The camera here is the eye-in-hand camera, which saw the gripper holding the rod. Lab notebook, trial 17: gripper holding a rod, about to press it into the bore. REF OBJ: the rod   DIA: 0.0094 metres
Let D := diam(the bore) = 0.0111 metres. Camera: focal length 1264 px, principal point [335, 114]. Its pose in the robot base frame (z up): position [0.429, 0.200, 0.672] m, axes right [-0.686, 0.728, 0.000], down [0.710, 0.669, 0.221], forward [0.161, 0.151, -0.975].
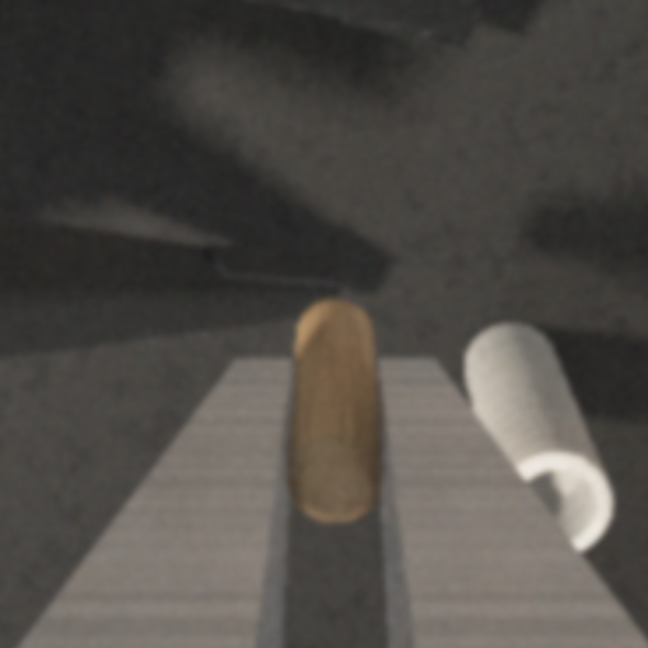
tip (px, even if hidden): [335, 330]
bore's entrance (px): [556, 506]
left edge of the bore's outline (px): [515, 513]
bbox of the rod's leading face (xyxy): [309, 306, 361, 355]
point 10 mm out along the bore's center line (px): [569, 547]
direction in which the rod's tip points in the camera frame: [0.00, -0.22, 0.98]
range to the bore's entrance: 18.0 cm
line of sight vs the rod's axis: 22°
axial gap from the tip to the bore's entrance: 6 mm
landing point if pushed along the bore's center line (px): [335, 314]
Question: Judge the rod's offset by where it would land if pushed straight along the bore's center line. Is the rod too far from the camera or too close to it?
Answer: Too close to the camera, by 33 mm.
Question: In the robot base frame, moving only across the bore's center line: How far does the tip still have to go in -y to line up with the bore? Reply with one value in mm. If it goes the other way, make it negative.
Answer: -40
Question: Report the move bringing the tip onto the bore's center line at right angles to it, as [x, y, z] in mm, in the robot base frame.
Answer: [-0.4, 40.5, 0.0]
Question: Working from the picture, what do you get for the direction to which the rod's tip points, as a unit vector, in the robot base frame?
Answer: [0.00, 0.00, -1.00]
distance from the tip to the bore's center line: 40 mm
